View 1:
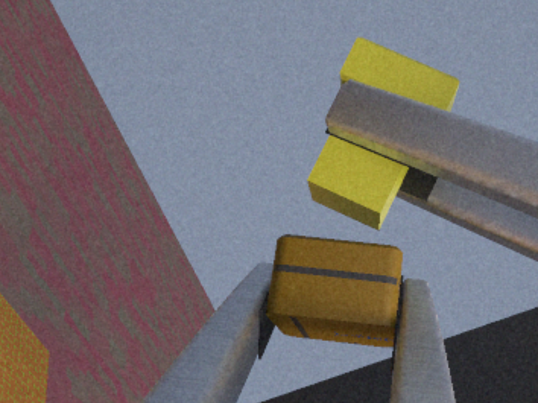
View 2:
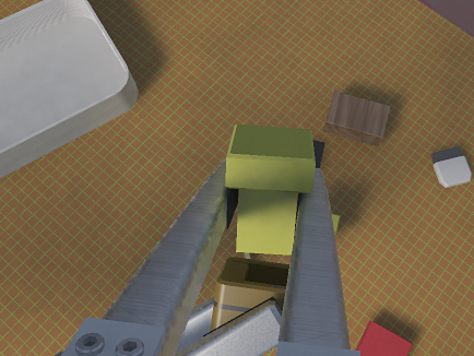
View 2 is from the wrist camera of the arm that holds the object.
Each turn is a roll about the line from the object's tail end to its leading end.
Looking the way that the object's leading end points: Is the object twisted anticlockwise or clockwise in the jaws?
anticlockwise

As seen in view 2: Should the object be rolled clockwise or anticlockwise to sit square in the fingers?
clockwise

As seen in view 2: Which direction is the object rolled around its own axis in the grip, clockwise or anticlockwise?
anticlockwise

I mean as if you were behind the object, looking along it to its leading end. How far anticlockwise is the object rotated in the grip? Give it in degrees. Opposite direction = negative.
5.5
